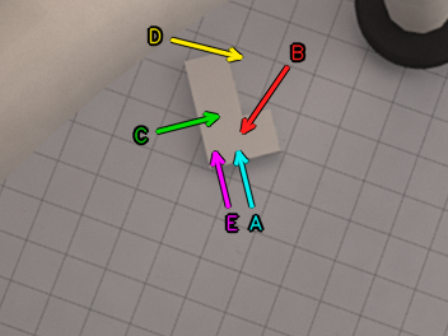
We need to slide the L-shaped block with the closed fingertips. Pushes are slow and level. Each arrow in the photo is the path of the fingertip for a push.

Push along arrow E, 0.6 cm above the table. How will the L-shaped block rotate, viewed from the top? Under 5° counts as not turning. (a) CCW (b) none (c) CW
c
